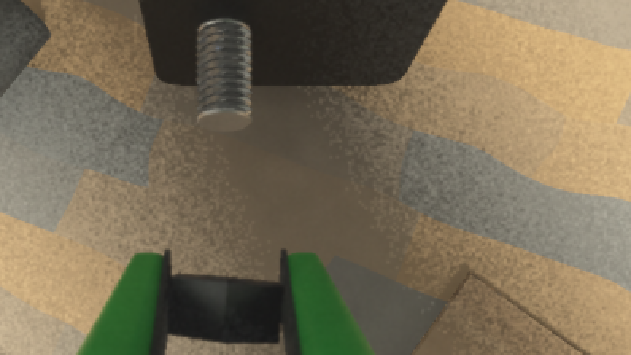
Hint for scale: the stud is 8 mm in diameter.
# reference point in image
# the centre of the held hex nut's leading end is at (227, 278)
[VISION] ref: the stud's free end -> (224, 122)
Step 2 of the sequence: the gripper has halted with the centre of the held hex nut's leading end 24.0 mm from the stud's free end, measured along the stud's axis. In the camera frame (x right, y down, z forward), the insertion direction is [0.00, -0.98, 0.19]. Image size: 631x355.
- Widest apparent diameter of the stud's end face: 54 px
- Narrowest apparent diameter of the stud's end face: 20 px
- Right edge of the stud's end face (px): (251, 122)
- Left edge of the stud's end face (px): (197, 122)
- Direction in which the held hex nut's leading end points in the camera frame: [0.08, -1.00, 0.00]
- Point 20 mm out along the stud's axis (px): (224, 262)
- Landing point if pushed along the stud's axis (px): (227, 87)
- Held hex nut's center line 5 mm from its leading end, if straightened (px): (227, 320)

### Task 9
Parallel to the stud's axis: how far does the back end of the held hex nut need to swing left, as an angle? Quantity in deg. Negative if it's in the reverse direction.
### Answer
-4.8

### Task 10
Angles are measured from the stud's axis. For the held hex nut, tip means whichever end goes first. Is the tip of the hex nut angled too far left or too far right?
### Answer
Too far right

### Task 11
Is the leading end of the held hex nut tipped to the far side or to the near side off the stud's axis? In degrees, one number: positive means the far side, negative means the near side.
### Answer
-10.8

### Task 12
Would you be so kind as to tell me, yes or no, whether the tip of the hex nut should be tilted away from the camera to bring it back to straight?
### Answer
Yes

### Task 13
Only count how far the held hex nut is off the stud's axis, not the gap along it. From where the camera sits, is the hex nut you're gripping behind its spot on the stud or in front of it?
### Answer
In front

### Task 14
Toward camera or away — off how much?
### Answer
11 mm toward the camera.
